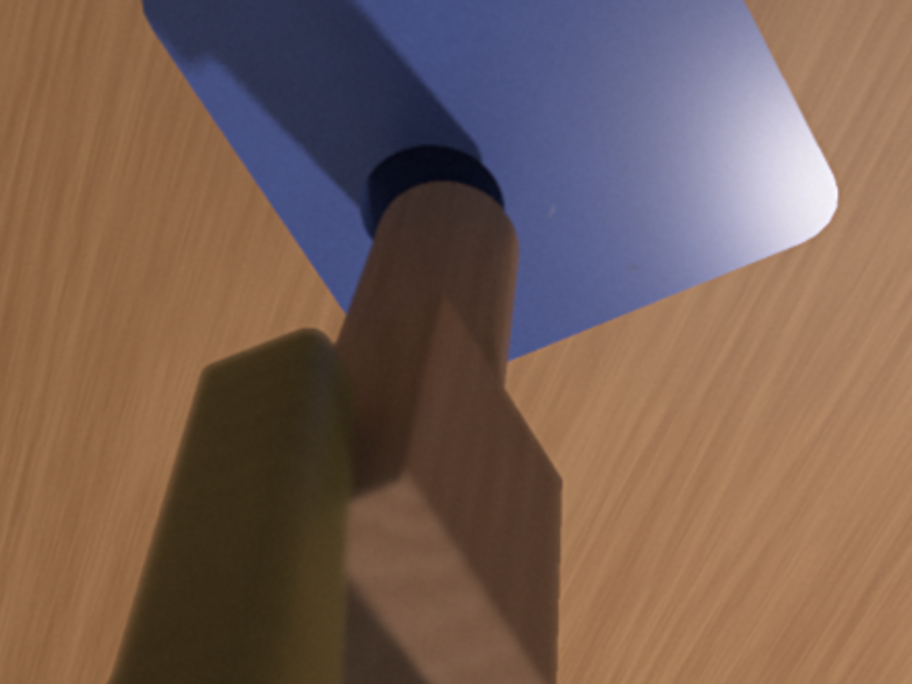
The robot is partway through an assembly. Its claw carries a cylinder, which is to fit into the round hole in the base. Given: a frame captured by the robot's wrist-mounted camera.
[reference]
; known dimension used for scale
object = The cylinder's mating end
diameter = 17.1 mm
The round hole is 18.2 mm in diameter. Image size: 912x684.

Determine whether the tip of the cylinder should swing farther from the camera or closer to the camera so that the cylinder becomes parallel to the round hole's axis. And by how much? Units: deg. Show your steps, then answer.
Tip at (447, 248)
50 mm back along its center line: (381, 526)
If it were straight, that would be at (441, 589)
The difference has a component of 53.7 px closer to the camera
At about 9.28 px/mm, that's 53.7 / 9.28 = 5.8 mm
Its back end leans asin(5.8 / 50) = 7° that way, so its tip points farther from the camera
Final answer: 7° closer

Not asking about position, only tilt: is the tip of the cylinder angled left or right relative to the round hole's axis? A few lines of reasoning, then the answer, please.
Tip at (447, 248)
50 mm back along its center line: (381, 526)
If it were straight, that would be at (441, 589)
The difference has a component of 61.1 px left
At about 12.32 px/mm, that's 61.1 / 12.32 = 5.0 mm
Its back end leans asin(5.0 / 50) = 6° that way, so its tip points right
Final answer: right

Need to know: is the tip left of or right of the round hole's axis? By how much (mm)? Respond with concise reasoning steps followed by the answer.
Tip at (447, 248), round hole at (431, 208)
Gap along the axis ≈ 8.3 mm
Pushed straight in, it lands at (447, 211)
Its miss has a component of 16.1 px right
Scale that way ≈ 8.02 px/mm
Offset = 16.1 / 8.02 = 2.0 mm
Final answer: 2.0 mm right

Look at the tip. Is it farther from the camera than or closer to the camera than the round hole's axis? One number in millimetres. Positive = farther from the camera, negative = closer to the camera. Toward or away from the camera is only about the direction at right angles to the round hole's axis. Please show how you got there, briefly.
Tip at (447, 248), round hole at (431, 208)
Gap along the axis ≈ 8.3 mm
Pushed straight in, it lands at (447, 211)
Its miss has a component of 1.9 px farther from the camera
Scale that way ≈ 6.88 px/mm
Offset = 1.9 / 6.88 = 0.3 mm
Final answer: 0.3
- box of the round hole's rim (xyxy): [360, 145, 504, 269]
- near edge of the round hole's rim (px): (433, 144)
